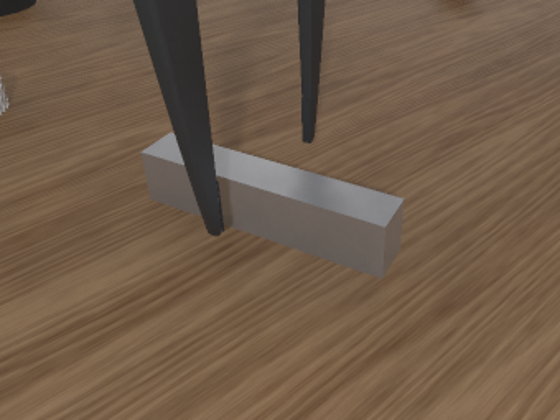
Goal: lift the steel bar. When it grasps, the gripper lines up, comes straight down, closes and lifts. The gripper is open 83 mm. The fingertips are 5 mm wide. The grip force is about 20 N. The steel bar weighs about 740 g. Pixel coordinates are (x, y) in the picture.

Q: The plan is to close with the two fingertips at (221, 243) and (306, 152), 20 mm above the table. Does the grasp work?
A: Yes
